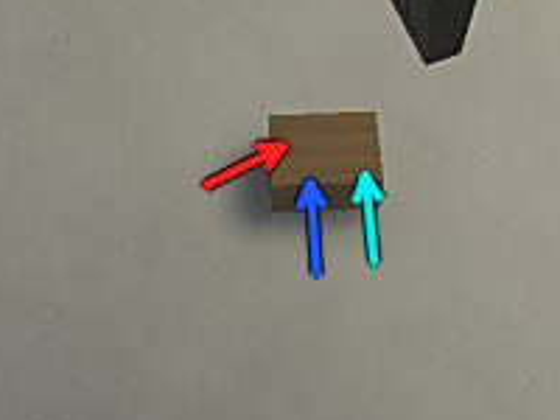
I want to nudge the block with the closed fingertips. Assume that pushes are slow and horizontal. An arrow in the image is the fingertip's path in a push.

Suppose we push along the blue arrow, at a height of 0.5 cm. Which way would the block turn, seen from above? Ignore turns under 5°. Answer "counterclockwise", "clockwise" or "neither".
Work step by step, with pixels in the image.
The push goes from (316, 272) to (310, 183).
In the image, it goes mostly up.
The center of mass is at (323, 161).
The push's line passes left of the center of mass.
Pushing up, left of the center of mass, turns it clockwise.
Answer: clockwise
